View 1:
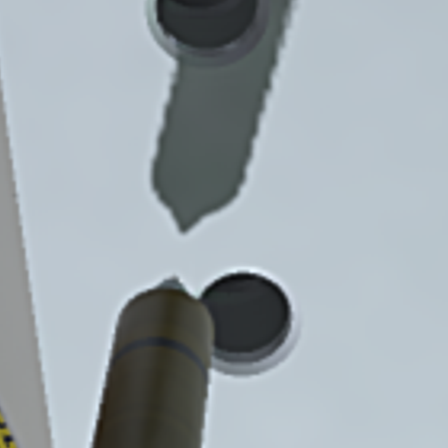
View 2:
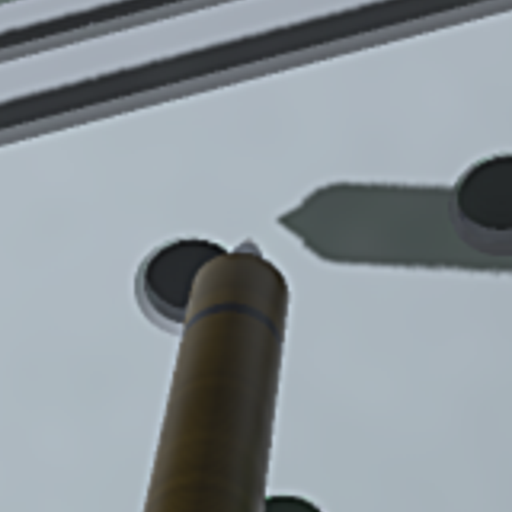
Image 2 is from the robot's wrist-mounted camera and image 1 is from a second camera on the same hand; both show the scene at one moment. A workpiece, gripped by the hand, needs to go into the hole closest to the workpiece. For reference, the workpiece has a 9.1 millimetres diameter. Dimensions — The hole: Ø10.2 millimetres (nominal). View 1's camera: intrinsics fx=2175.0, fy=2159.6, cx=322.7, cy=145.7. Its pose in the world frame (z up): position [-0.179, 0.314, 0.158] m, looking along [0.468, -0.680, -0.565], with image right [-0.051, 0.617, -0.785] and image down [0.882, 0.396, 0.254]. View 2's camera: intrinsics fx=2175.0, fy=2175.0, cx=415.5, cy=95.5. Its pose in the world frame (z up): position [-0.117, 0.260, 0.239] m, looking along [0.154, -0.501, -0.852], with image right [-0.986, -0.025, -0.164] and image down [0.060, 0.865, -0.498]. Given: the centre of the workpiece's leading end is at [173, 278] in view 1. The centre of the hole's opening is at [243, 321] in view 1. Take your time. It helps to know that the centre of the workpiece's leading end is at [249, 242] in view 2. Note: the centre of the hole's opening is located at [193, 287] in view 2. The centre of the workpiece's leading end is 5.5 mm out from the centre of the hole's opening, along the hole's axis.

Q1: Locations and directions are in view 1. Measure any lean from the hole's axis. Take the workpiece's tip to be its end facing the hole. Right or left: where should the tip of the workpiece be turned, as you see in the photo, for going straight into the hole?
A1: left
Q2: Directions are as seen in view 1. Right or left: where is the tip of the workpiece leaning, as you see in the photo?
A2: right
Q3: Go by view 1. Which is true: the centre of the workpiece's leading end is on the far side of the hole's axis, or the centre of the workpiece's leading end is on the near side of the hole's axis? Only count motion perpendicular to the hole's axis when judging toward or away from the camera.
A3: Near side
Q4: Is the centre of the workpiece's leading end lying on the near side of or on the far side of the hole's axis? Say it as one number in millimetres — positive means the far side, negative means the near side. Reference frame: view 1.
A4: -7.8
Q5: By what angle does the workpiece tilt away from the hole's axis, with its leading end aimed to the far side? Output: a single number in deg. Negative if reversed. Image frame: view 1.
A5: -3
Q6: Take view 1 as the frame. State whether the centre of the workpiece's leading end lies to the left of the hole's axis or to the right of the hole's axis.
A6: Left
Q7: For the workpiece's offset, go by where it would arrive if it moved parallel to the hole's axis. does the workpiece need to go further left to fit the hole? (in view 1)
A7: no
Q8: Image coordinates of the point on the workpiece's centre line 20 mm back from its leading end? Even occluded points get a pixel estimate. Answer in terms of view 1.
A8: [158, 370]
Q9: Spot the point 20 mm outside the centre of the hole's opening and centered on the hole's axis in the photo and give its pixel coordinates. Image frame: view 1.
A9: [256, 400]
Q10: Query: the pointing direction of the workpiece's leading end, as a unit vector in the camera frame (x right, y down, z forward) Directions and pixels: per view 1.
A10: [0.00, -0.36, 0.93]
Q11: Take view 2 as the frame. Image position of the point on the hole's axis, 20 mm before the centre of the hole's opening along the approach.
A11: [191, 396]
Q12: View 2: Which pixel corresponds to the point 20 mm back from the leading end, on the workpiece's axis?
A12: [233, 335]
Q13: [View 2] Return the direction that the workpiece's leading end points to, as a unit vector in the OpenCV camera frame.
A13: [0.00, -0.36, 0.93]
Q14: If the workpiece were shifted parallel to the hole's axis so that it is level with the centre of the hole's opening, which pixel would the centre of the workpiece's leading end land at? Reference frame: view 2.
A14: [248, 215]
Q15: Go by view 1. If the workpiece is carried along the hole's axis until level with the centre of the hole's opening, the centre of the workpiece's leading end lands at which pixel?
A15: [171, 259]
